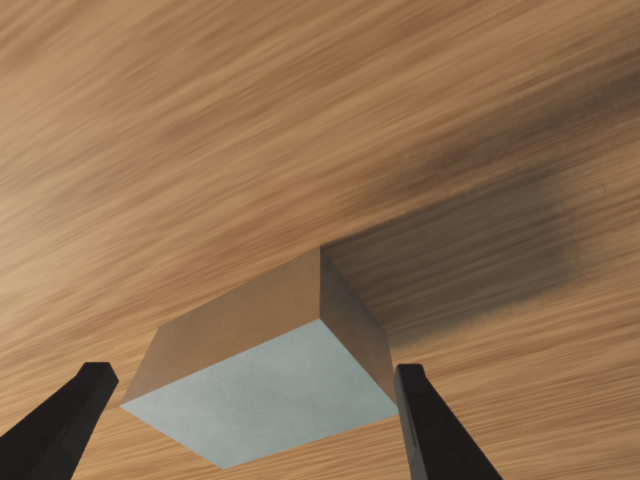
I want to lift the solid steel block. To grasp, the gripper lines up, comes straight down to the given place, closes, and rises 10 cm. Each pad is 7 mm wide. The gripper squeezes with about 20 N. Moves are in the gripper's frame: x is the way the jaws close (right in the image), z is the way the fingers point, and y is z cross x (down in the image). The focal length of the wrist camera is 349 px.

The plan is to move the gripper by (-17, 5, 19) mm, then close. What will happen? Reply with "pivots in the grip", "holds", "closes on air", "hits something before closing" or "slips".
hits something before closing
